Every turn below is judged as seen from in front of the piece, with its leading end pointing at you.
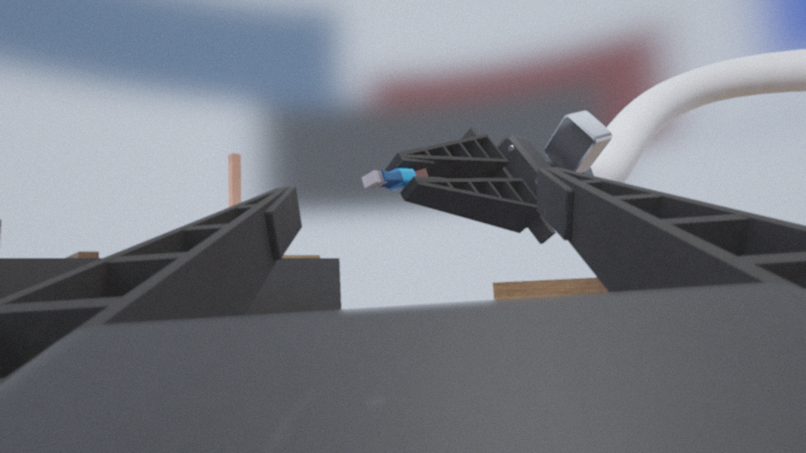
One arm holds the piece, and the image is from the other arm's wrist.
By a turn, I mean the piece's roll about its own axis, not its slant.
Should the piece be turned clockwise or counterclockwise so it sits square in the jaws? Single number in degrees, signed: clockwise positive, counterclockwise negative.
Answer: -21
